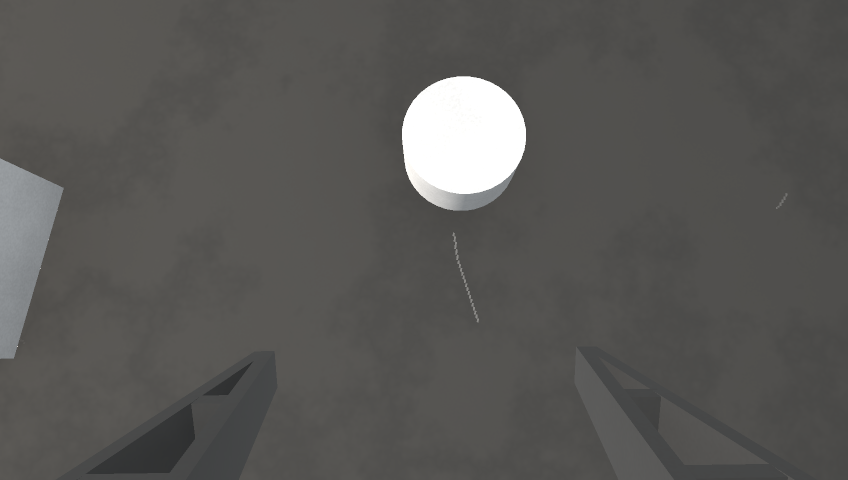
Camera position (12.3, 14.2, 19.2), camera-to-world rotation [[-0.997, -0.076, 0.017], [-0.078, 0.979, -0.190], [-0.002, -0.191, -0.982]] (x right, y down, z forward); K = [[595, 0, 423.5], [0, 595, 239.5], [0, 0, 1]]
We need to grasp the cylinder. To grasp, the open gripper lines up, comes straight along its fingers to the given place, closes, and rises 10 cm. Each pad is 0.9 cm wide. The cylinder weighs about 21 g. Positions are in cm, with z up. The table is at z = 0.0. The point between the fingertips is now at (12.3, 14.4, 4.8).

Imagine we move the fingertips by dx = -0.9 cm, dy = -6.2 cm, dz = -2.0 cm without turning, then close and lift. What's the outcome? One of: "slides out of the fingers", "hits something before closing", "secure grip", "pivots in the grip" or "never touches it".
never touches it
